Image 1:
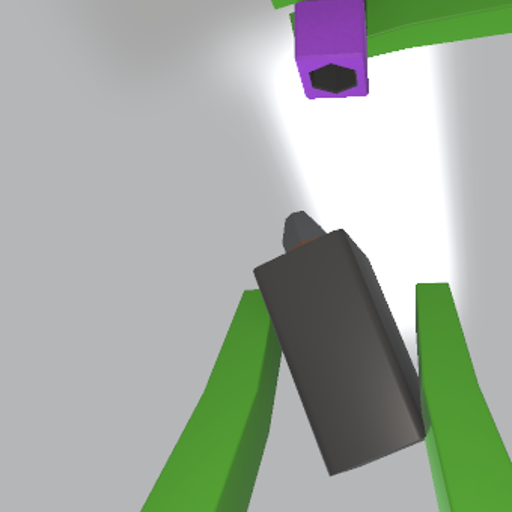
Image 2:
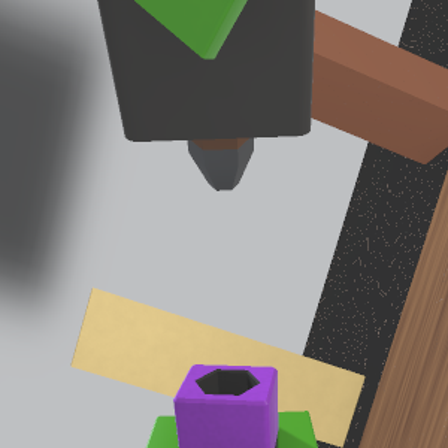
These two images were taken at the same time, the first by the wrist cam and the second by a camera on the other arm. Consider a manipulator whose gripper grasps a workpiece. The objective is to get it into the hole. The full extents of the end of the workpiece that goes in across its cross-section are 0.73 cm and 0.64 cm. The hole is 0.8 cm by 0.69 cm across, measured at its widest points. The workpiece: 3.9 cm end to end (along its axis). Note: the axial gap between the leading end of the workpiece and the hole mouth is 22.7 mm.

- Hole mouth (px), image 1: (333, 79)
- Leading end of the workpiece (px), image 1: (296, 216)
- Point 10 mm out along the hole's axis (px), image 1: (334, 137)
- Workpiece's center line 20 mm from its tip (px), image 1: (342, 333)
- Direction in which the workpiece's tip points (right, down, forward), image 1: [-0.37, -0.90, 0.21]
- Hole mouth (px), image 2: (227, 381)
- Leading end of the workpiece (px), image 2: (224, 183)
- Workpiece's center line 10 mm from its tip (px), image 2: (216, 92)
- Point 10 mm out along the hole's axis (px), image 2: (222, 306)
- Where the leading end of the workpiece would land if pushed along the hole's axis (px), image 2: (234, 361)
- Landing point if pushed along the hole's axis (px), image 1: (295, 81)
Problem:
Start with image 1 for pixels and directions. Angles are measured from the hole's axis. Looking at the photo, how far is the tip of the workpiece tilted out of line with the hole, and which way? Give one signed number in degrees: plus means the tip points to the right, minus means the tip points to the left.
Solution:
-20°
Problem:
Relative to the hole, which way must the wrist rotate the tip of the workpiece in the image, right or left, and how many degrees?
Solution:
Right, 20 degrees
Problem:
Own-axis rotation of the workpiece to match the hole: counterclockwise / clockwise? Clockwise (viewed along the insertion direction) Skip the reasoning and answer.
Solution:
Clockwise
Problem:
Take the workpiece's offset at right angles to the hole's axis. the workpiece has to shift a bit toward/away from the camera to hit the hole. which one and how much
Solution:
toward, 1 mm
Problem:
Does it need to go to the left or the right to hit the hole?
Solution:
right
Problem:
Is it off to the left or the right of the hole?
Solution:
left
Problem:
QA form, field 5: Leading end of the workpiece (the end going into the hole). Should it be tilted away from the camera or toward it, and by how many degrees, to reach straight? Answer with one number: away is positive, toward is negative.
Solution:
-5°
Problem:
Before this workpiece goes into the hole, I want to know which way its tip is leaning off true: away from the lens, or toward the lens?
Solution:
Away from the lens
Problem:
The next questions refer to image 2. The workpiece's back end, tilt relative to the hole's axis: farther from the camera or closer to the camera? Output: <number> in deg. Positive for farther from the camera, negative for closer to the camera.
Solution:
-20
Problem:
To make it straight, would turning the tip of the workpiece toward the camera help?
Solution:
Yes
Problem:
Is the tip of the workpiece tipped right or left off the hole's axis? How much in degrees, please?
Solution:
1° right
